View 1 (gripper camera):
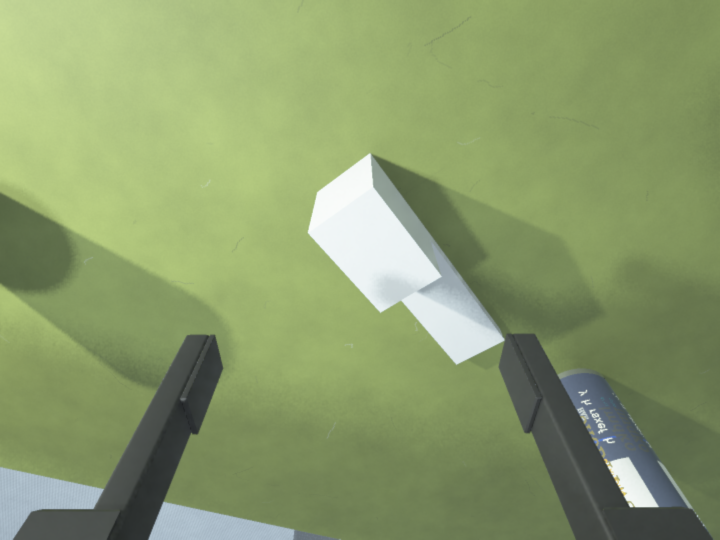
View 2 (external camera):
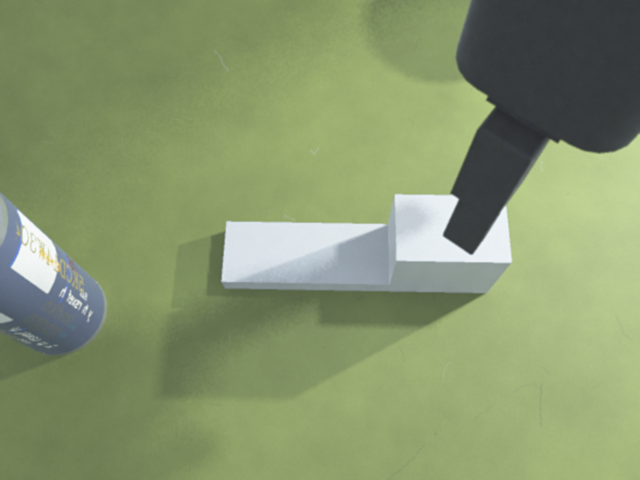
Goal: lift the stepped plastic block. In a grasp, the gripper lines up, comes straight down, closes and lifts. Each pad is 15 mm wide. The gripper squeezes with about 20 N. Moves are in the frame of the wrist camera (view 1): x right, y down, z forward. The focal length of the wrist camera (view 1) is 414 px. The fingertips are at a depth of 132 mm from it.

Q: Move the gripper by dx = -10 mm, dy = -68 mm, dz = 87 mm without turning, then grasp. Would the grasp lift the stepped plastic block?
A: No

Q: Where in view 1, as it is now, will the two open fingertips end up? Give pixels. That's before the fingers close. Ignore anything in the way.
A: (257, 191) and (427, 190)

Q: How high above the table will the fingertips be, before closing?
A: 29 mm
